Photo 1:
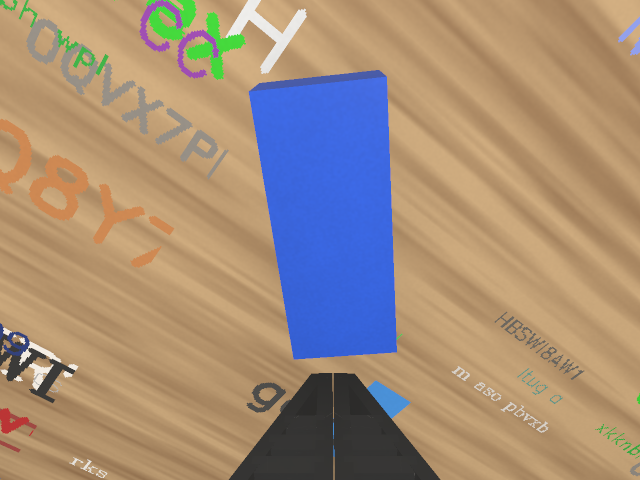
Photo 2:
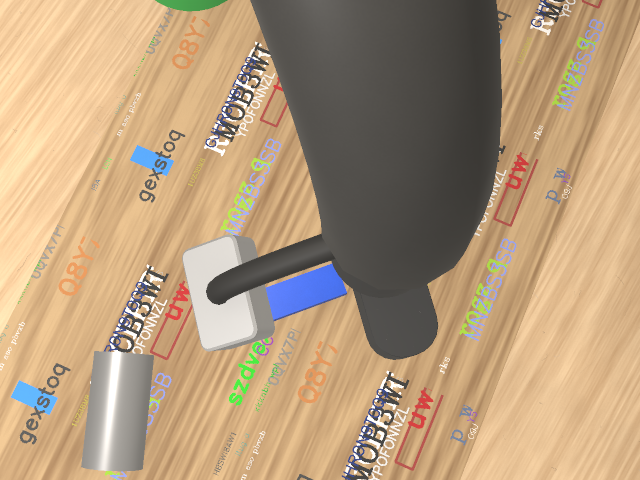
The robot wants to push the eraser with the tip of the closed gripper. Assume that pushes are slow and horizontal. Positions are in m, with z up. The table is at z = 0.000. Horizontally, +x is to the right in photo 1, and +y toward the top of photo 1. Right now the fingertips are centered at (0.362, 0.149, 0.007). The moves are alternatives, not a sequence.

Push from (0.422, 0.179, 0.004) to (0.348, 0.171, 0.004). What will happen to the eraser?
It slides, and turns clockwise by about 55° (seen from above).

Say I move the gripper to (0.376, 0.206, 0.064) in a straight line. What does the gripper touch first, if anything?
Nothing

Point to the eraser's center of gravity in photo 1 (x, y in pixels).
(332, 226)

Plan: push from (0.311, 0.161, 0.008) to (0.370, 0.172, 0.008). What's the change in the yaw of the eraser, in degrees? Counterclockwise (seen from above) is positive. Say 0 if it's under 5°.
38

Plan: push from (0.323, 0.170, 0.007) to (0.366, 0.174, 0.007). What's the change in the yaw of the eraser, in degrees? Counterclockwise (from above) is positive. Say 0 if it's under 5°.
34

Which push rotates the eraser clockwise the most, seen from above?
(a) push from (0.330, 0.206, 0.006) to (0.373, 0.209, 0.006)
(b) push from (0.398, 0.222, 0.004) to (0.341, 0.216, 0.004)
(a)

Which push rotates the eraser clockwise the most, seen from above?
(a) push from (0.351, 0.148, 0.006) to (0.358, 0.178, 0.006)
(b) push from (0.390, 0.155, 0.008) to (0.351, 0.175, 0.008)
(b)

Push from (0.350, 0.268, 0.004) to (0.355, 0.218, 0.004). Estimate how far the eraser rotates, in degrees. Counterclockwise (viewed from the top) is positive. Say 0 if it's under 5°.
0

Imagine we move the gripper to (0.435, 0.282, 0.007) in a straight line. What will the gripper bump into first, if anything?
The eraser
